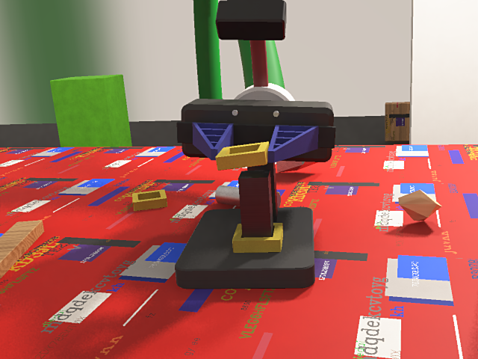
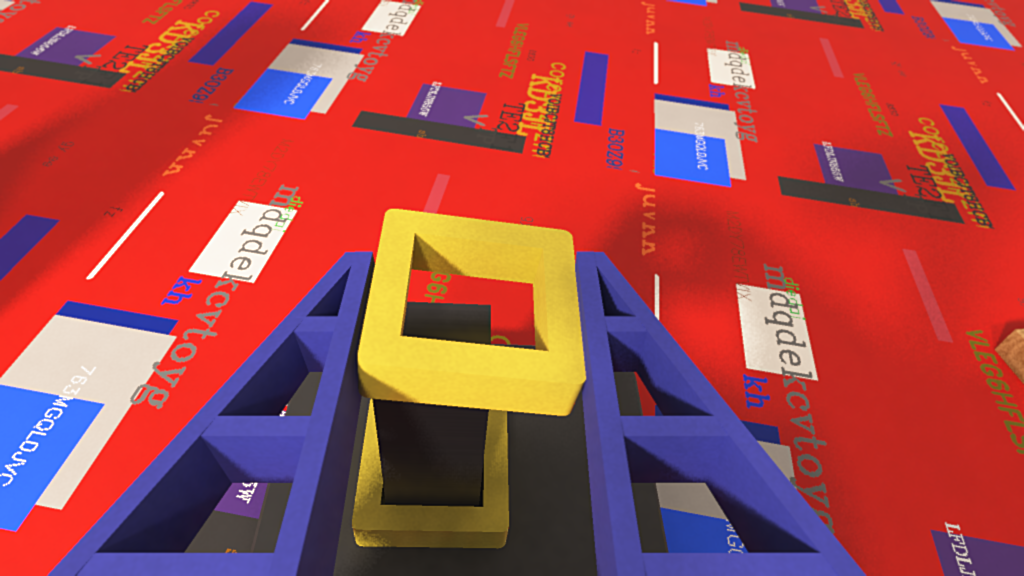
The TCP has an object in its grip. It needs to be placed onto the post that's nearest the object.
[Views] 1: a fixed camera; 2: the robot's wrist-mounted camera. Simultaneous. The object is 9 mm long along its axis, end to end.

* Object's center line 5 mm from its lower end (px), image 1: (243, 155)

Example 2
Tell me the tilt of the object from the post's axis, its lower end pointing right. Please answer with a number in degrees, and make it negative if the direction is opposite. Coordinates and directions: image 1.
4.9

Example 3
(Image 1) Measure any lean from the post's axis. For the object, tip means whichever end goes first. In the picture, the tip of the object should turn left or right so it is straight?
left

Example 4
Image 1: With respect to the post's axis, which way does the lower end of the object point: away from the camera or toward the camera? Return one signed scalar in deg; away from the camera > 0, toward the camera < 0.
-1.4

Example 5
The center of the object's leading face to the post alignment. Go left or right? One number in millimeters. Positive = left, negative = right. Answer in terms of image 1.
-6.1

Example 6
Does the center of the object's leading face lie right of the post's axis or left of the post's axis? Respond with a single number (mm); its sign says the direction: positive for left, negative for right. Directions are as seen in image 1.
6.1
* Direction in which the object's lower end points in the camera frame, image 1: [0.16, 0.96, 0.24]
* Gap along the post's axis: 8.4 mm
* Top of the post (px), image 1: (254, 174)
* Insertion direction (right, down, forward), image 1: [0.07, 0.96, 0.26]
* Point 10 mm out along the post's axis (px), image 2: (434, 308)
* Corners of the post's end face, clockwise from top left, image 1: (241, 170), (270, 169), (268, 177), (238, 178)

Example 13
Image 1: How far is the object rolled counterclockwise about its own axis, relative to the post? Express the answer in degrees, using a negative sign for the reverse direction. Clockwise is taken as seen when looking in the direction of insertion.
-0.9
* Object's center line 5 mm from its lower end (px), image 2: (474, 305)
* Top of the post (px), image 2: (434, 344)
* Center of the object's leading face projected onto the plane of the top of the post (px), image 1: (245, 173)
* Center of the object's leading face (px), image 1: (244, 162)
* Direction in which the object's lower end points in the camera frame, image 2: [-0.16, 0.67, 0.73]
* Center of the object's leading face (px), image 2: (470, 323)
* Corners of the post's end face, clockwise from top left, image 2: (384, 300), (490, 304), (490, 393), (370, 389)

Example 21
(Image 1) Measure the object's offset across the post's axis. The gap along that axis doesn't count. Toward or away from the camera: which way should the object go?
Toward the camera
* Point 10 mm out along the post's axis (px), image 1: (253, 160)
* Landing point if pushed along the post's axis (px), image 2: (468, 353)

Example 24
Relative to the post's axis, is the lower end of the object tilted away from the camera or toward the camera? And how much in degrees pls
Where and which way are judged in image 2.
Away, 0.9°

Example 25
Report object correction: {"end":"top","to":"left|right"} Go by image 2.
{"end":"top","to":"left"}

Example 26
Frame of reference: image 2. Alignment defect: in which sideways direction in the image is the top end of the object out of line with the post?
Right
